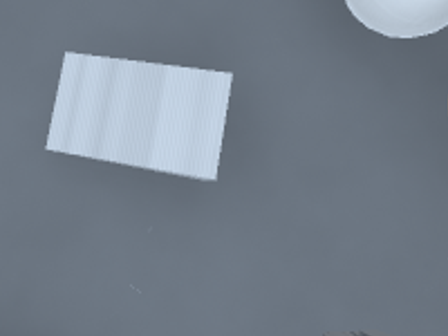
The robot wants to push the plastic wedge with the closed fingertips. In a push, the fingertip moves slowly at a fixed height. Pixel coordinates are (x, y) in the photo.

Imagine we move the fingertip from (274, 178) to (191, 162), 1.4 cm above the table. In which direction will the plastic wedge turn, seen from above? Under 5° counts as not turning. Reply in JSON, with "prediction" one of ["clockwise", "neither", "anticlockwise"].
{"prediction": "clockwise"}
